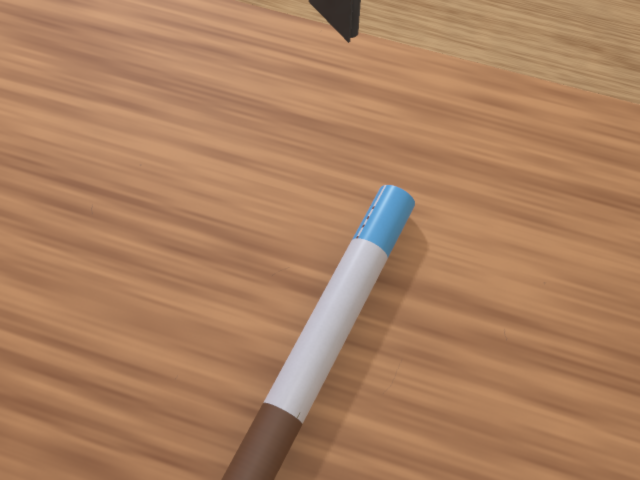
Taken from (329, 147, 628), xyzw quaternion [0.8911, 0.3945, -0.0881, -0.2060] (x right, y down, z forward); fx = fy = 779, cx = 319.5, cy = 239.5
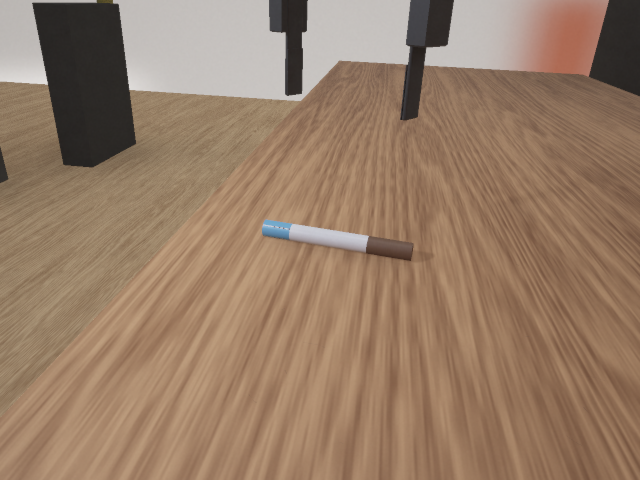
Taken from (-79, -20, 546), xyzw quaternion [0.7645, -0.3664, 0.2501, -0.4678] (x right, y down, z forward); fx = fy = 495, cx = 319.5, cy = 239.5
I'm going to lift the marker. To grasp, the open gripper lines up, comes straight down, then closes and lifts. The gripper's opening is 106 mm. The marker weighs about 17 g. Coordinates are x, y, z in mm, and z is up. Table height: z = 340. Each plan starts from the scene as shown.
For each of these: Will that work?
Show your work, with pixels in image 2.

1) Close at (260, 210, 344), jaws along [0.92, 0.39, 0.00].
Open fingertips: (321, 270) and (347, 221)
Their height above the table: 4 mm
Way in: clear.
The fingers overlap it by 12 mm from their tips.
Width at the pads: 16 mm
Once gripped, the pads press on it head-on.
Weight: about 17 g
Center of mass: (336, 239), 0 mm horizontally from the middle of where it's gripped
The pads can hold that.
Answer: Yes

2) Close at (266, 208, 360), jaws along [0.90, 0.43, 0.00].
Open fingertips: (332, 252) and (351, 206)
Their height above the table: 20 mm
Way in: clear.
Between the pads: nothing. They close 4 mm short of it.
Answer: No
